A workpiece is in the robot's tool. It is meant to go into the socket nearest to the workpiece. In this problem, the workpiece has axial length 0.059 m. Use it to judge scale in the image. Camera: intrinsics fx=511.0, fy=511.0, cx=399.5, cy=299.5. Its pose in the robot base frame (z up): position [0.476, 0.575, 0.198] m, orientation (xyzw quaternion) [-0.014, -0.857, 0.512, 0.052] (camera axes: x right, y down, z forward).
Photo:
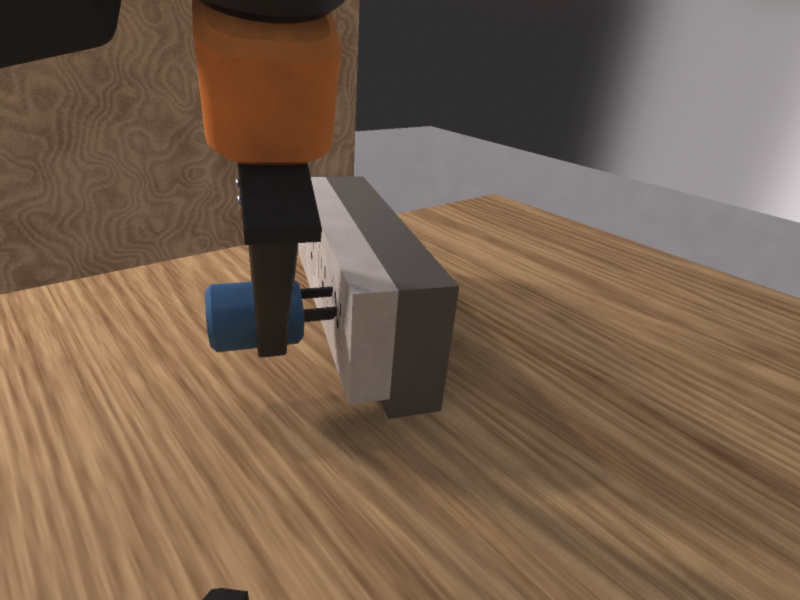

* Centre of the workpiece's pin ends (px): [334, 307]
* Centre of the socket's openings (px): [337, 312]
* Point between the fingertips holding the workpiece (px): [268, 322]
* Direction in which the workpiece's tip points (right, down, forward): [0.95, -0.08, 0.29]
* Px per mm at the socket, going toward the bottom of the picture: 2.0
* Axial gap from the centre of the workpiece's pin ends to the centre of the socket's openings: 1 mm
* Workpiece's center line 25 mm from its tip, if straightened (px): [283, 311]
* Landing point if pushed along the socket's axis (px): [335, 307]

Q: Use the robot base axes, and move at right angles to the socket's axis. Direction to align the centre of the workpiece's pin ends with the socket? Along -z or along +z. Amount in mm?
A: 0 mm

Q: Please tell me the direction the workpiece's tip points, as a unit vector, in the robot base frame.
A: [-0.98, -0.22, 0.01]

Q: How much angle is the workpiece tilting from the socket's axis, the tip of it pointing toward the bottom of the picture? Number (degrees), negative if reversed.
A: 0

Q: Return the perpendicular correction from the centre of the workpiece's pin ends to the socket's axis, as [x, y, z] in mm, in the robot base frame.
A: [-1.2, 5.3, 0.0]

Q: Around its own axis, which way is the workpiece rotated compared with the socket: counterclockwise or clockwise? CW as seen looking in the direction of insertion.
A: Clockwise

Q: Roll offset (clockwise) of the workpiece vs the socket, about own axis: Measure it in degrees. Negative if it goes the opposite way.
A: +23

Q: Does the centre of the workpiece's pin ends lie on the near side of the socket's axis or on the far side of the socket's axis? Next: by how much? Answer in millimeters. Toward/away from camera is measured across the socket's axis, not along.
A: Unclear from this view: somewhere between 4 mm to the near side and 9 mm to the far side. A closer look or another angle would help.

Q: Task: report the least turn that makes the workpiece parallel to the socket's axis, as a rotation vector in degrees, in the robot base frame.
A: [0, -1, 0]

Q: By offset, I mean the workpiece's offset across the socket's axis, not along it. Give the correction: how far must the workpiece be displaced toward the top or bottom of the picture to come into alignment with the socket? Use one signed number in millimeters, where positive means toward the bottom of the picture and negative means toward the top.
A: +3 mm

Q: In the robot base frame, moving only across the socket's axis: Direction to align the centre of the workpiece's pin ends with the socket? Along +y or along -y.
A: +y
